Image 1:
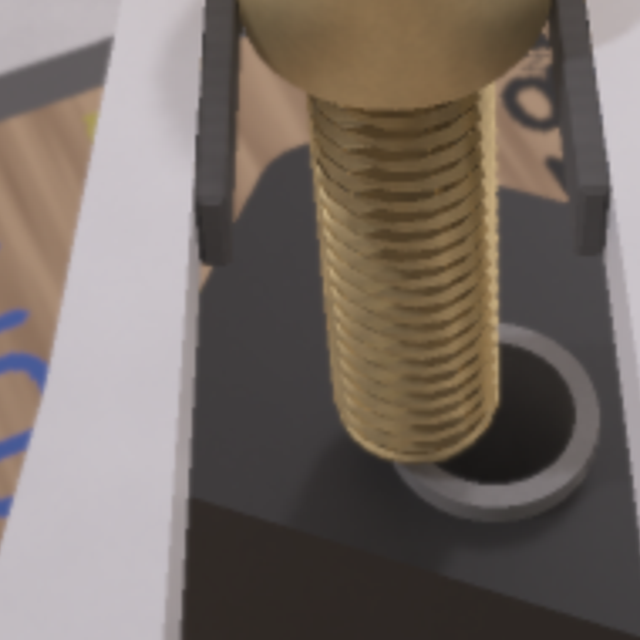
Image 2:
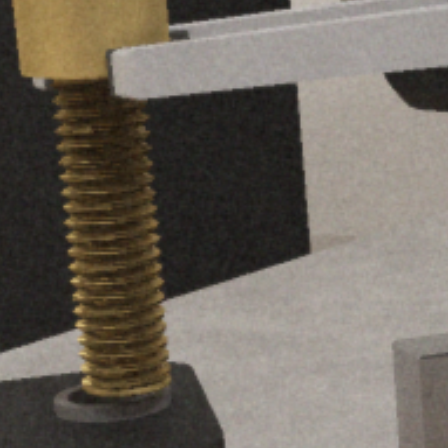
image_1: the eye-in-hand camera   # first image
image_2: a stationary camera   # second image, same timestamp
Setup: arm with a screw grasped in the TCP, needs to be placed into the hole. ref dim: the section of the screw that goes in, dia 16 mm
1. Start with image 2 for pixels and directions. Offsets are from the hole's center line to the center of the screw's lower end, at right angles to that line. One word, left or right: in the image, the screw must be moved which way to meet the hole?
left
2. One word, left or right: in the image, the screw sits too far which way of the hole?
right
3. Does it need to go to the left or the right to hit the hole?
left
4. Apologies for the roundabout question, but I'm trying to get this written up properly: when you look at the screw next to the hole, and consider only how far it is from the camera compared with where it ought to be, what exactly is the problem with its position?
It's too close to the camera
